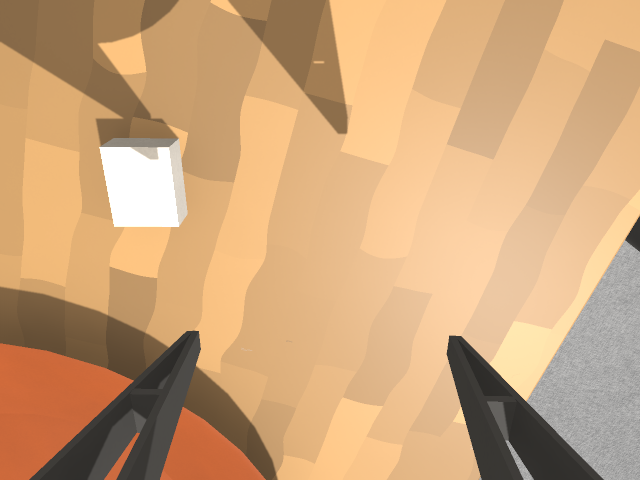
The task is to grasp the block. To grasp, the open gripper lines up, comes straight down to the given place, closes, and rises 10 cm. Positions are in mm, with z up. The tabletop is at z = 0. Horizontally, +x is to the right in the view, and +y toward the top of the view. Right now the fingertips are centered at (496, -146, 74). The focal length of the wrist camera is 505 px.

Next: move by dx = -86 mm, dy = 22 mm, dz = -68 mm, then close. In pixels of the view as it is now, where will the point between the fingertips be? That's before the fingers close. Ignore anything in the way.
(92, 179)

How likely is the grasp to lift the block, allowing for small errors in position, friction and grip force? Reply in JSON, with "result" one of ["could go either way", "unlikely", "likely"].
{"result": "could go either way"}

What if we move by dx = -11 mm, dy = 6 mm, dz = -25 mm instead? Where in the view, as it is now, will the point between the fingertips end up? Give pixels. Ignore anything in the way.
(287, 275)

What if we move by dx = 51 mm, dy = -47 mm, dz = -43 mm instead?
(460, 376)

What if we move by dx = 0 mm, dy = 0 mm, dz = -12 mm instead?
(324, 317)

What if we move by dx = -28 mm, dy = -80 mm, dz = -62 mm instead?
(261, 405)
